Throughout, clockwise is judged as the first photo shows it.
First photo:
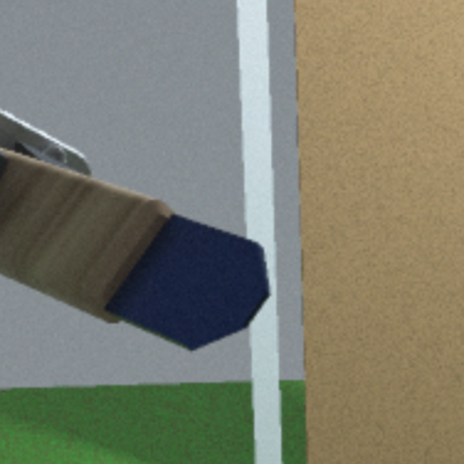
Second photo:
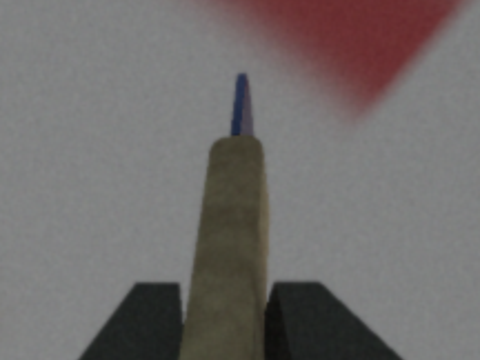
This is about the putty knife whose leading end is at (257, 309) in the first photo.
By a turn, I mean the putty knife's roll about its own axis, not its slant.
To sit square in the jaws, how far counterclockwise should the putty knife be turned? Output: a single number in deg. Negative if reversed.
15

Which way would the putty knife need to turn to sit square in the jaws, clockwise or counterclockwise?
Counterclockwise

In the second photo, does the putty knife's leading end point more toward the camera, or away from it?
Away
